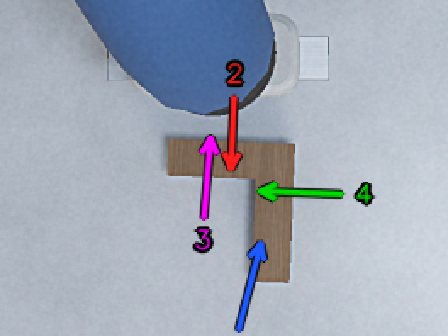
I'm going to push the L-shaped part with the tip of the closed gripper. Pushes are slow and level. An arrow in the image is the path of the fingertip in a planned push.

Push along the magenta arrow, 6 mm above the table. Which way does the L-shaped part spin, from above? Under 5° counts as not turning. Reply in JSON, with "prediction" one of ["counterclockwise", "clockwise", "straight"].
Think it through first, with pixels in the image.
The push goes from [204, 217] to [210, 138].
In the image, it goes mostly up.
The center of mass is at [250, 190].
The push's line passes left of the center of mass.
Pushing up, left of the center of mass, turns it clockwise.
Answer: {"prediction": "clockwise"}
